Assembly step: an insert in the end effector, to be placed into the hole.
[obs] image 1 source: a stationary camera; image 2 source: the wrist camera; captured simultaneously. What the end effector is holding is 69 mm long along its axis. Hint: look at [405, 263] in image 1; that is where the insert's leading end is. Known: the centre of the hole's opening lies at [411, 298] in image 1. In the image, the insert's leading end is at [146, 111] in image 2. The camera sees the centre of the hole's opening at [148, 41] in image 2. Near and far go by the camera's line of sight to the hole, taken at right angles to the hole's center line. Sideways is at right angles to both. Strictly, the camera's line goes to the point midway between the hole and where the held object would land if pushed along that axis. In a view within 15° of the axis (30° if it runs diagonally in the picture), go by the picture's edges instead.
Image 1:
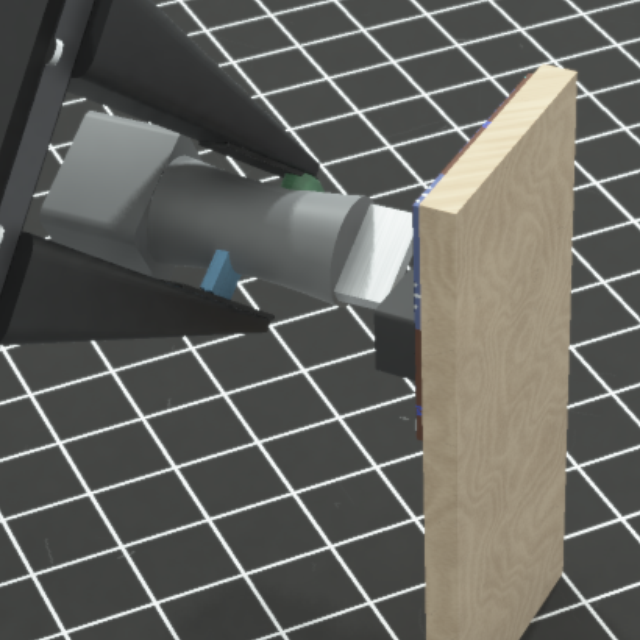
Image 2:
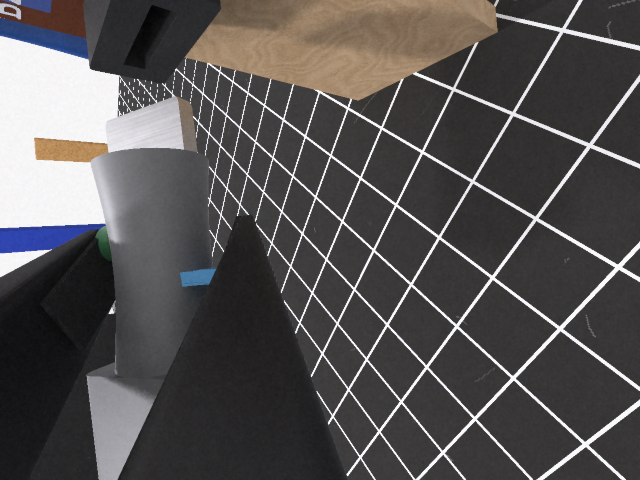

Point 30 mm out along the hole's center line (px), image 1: [265, 259]
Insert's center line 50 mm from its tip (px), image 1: [168, 208]
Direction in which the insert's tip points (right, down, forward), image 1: [0.92, 0.23, -0.32]
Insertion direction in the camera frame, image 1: [0.90, 0.26, -0.34]
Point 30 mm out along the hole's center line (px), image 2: [165, 220]
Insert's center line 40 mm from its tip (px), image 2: [170, 312]
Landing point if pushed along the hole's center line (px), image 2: [143, 74]
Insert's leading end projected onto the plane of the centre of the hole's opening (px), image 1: [440, 273]
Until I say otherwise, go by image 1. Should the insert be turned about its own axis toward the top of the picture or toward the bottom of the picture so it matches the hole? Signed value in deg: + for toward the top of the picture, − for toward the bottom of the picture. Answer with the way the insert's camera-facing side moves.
28
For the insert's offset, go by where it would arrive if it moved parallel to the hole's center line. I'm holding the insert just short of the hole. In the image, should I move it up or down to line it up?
down
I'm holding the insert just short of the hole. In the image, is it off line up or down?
up
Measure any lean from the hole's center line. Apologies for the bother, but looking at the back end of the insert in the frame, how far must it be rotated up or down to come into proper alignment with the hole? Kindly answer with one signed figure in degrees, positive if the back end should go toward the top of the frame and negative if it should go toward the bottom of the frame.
+2°
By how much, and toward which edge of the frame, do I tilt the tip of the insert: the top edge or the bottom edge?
2° toward the bottom edge
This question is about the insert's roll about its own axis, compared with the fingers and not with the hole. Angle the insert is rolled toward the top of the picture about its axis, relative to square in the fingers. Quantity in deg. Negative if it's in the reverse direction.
19
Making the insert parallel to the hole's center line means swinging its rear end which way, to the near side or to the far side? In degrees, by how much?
Far side, 1°
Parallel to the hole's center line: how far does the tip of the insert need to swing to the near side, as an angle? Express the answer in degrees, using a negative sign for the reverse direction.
1
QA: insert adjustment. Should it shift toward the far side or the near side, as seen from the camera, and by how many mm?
Near side, 11.0 mm
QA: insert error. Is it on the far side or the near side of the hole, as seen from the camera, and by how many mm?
Far side, 11.0 mm
